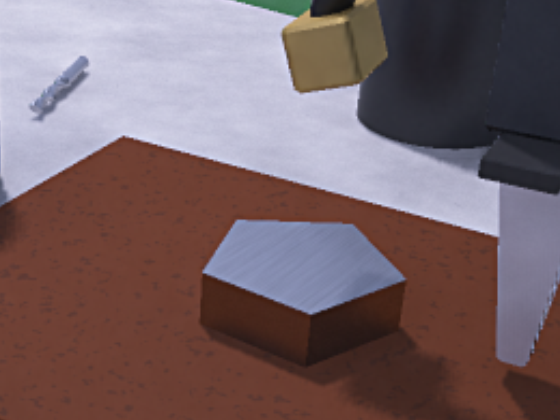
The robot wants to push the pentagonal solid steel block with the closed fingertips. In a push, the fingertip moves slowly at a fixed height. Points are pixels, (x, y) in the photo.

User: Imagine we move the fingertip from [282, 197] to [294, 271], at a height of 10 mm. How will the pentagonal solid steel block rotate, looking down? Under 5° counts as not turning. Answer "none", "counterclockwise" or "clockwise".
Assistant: none
